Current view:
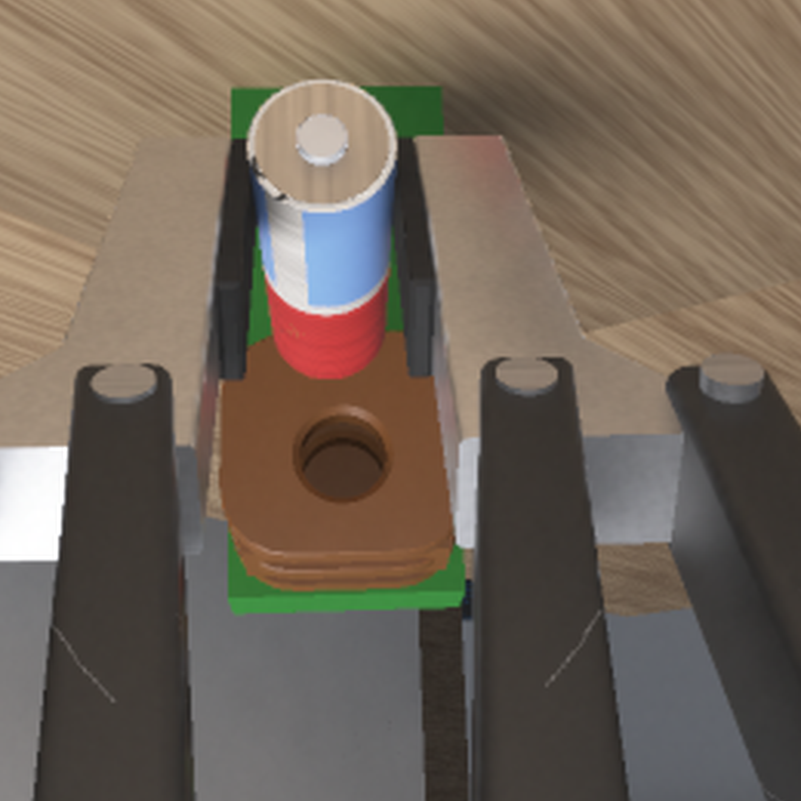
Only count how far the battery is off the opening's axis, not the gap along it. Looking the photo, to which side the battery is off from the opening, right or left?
Left
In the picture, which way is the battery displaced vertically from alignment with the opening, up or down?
Down
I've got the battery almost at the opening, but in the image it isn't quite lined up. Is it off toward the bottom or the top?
bottom
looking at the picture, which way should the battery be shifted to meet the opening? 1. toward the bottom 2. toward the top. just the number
2
